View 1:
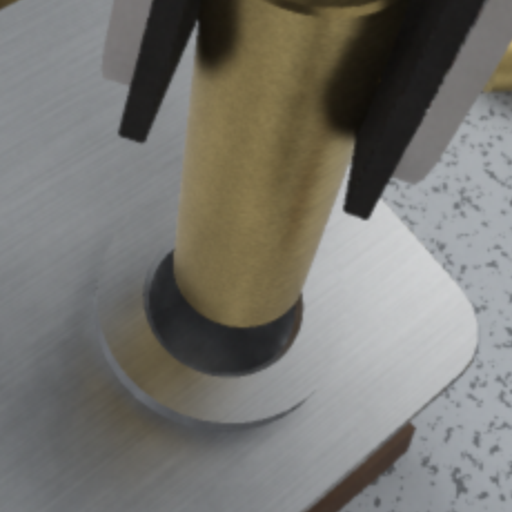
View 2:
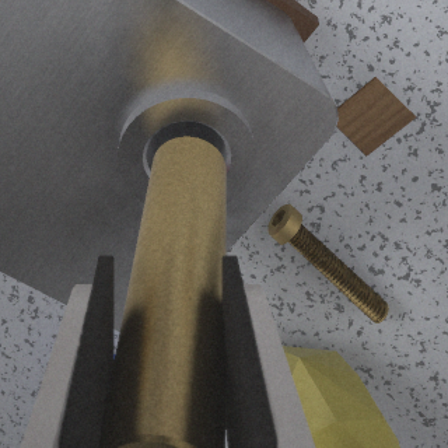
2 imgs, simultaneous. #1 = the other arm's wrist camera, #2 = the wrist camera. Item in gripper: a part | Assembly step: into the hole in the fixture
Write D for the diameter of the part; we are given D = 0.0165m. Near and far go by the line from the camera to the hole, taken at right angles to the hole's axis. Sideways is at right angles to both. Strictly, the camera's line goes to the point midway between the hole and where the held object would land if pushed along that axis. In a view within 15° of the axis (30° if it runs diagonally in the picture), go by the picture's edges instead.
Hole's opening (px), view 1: (224,299)
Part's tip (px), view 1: (240,265)
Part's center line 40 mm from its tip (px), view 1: (286,68)
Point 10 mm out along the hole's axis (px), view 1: (239,267)
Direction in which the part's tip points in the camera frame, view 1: [-0.16, 0.40, 0.90]
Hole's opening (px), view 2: (187,158)
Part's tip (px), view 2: (189,168)
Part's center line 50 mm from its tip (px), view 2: (164,417)
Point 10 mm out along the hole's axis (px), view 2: (188,189)
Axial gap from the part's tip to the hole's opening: 6 mm
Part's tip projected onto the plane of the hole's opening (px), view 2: (188,150)
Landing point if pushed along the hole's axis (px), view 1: (230,284)

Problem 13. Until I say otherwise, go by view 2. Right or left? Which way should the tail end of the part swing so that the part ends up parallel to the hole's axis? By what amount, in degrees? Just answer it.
Right, 6 degrees

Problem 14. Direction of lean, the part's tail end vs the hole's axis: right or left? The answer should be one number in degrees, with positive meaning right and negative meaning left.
-6

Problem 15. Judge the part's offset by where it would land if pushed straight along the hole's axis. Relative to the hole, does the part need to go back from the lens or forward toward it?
Back from the lens, 2 mm.
